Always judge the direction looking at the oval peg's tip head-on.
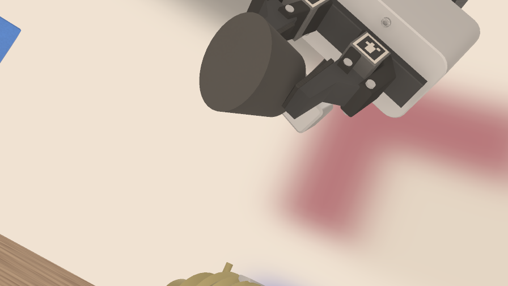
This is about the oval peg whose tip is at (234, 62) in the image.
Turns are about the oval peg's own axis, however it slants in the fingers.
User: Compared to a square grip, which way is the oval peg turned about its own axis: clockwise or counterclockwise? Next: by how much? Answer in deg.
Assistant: 17° counterclockwise

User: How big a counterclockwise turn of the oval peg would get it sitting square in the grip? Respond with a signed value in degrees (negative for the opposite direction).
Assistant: -17
